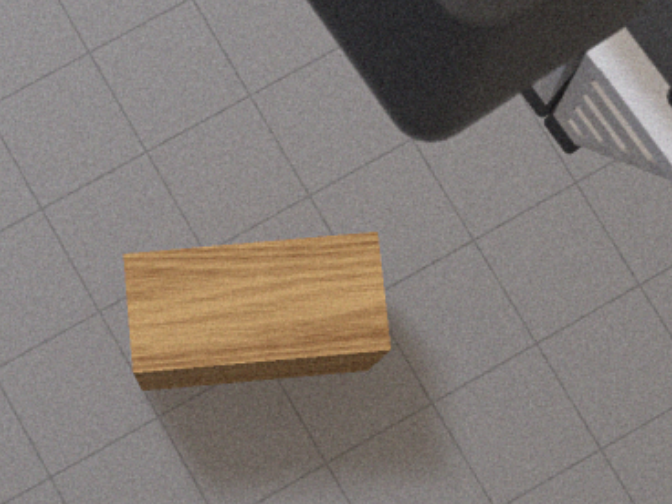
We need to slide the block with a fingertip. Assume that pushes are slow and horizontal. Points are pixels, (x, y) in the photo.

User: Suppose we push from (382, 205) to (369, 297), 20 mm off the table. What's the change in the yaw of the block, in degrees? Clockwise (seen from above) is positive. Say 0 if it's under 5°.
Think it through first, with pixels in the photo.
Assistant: In the photo, it goes mostly down.
The center of mass is at (253, 316).
The push's line passes right of the center of mass.
Pushing down, right of the center of mass, turns it clockwise.
Answer: 23
